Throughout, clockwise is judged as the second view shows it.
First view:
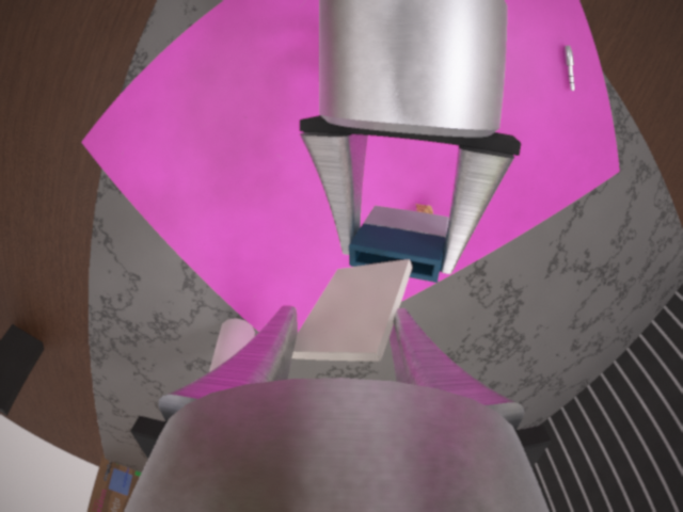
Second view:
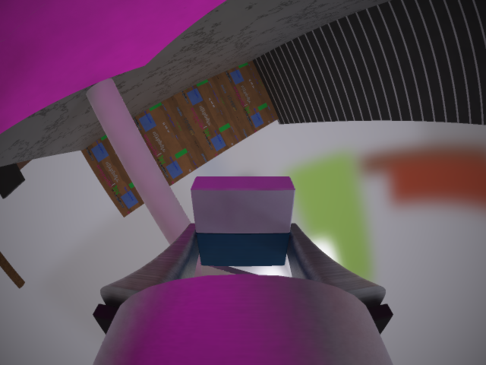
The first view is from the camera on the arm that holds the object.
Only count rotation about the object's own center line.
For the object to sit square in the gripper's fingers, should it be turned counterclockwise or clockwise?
counterclockwise

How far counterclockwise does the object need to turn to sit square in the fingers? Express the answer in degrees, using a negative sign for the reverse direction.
23
